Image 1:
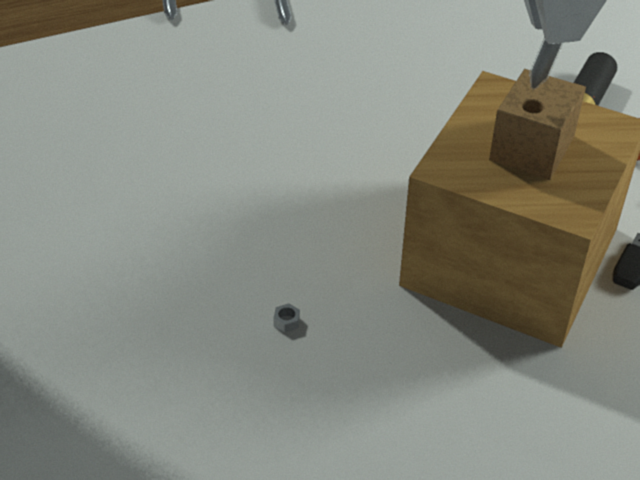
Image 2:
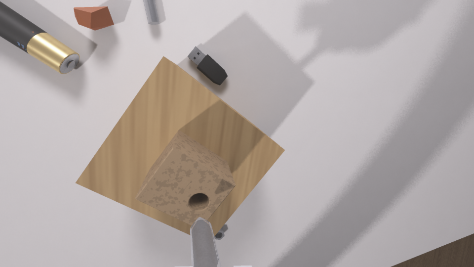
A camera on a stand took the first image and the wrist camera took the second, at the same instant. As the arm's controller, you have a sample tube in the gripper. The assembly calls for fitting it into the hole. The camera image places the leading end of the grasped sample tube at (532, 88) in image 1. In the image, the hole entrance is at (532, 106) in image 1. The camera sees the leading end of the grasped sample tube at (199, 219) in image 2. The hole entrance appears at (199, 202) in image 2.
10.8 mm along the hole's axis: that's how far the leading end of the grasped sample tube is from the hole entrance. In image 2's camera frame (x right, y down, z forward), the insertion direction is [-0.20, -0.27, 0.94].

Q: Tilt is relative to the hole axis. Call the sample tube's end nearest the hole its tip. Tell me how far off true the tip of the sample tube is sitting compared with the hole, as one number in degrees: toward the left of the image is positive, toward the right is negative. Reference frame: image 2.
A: 4°
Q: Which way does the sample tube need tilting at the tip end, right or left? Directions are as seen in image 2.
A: Right
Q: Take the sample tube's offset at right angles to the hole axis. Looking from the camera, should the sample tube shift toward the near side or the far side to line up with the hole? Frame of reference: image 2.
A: Near side
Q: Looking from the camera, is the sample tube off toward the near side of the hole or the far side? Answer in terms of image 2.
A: Far side
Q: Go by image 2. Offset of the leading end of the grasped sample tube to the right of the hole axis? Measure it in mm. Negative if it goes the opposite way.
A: 0.0
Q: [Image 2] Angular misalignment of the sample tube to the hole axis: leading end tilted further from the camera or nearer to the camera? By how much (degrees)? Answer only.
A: Further, 10°
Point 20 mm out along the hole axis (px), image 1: (539, 72)
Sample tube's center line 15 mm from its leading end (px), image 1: (543, 63)
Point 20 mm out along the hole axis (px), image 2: (200, 231)
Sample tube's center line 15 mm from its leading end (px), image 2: (202, 239)
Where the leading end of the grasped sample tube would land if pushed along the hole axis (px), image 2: (199, 204)
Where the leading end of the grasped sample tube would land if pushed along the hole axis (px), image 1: (529, 106)
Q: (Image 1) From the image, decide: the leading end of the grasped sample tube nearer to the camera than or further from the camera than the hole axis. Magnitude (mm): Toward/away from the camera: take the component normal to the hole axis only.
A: Nearer, 0.6 mm
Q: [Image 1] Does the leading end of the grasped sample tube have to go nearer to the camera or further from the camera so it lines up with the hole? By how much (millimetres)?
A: Further, 0.6 mm
